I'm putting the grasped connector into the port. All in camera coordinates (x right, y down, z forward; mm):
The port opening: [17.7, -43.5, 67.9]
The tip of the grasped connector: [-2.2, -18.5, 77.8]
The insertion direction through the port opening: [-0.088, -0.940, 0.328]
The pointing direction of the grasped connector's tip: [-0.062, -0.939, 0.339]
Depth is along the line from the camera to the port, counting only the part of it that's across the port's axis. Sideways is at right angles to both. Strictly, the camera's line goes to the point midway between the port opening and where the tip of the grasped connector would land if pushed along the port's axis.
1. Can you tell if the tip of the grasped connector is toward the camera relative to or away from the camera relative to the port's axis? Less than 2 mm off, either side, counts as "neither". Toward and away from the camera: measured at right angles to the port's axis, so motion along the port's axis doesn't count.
away
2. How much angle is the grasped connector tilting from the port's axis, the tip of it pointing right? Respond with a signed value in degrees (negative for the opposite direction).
1
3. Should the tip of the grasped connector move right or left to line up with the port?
right
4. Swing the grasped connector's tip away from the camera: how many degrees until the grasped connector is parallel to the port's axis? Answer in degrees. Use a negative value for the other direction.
-1
